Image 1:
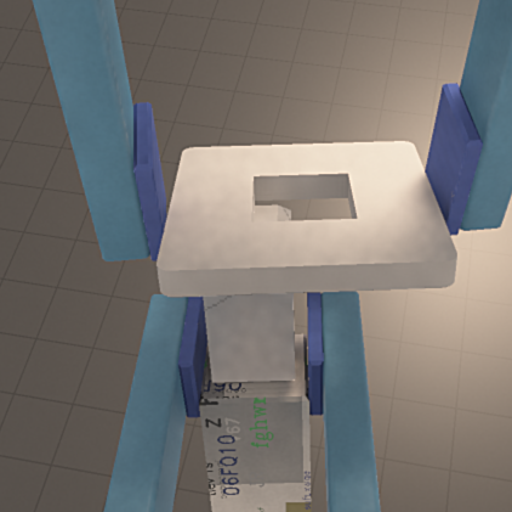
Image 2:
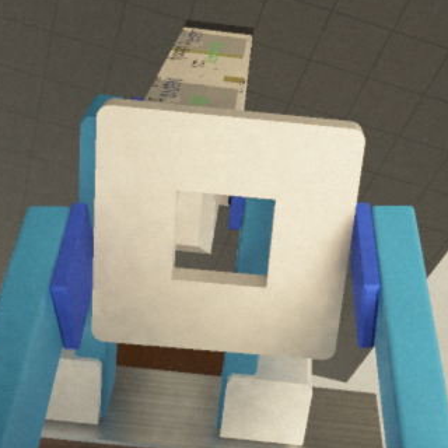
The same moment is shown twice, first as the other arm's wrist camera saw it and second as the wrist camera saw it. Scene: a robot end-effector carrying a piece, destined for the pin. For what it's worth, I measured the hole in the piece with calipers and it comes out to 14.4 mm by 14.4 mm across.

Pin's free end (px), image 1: [246, 220]
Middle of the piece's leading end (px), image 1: [303, 221]
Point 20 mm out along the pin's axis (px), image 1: [237, 87]
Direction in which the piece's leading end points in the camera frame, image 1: [0.01, 0.84, 0.55]
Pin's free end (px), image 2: [169, 215]
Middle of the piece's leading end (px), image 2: [224, 229]
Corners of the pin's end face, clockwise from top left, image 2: [141, 183], [202, 190], [197, 246], [137, 239]
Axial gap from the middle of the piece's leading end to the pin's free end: 0.0 cm
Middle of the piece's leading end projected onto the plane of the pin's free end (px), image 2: [224, 228]
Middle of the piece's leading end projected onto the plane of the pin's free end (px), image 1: [303, 222]
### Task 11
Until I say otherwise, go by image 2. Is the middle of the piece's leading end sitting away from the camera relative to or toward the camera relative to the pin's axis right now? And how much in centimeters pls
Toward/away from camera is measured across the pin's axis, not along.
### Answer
0.0 cm
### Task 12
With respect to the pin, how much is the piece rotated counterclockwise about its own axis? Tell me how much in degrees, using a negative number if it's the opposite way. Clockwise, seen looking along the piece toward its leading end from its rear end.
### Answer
+1
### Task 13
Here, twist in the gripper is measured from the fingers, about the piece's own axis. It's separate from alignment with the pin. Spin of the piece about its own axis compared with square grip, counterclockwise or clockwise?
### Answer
Clockwise
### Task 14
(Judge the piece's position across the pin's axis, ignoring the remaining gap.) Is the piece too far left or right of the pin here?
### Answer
right
